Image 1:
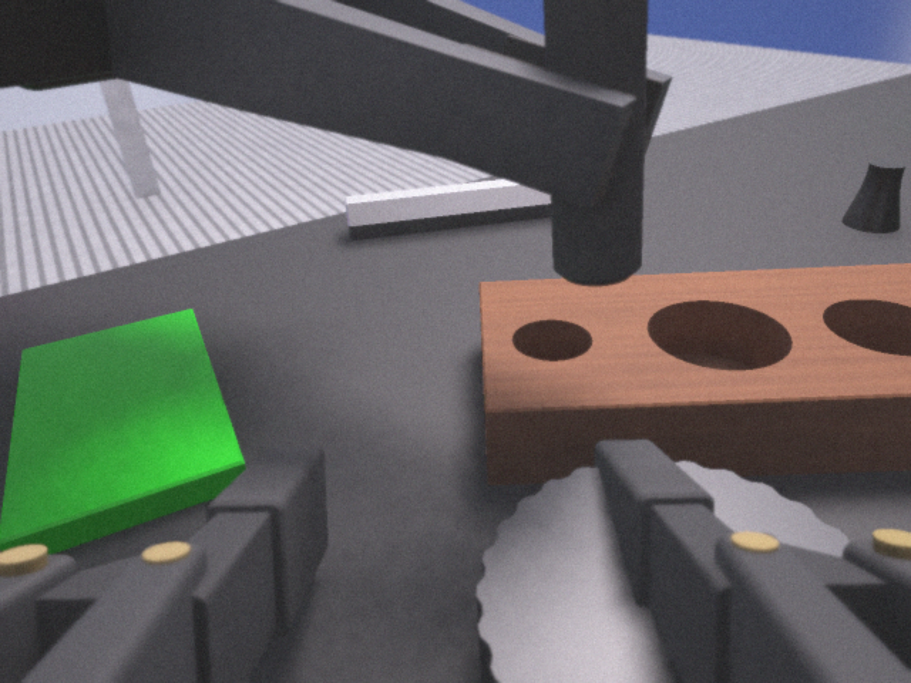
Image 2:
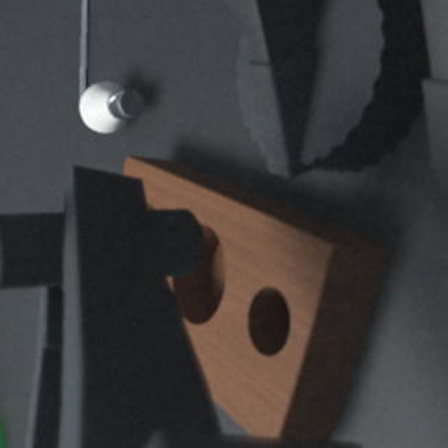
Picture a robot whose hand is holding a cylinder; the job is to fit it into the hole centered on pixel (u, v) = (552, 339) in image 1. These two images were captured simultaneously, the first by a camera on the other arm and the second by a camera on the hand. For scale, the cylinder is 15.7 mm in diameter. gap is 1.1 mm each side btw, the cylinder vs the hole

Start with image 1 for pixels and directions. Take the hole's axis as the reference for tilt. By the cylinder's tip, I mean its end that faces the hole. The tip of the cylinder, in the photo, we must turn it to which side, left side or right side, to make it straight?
left
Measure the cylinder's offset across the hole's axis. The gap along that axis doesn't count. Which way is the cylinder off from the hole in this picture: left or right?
right
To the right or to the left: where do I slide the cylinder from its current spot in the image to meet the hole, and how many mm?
To the left, 8.3 mm
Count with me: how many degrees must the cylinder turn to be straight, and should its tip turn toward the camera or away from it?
4.4 degrees, away from the camera.
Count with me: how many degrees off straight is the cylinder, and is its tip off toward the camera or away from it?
4.4 degrees, toward the camera.
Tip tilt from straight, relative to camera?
4.4° toward the camera.
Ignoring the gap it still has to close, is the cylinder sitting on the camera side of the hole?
Yes
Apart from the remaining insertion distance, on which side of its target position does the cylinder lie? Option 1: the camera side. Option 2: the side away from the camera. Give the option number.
1
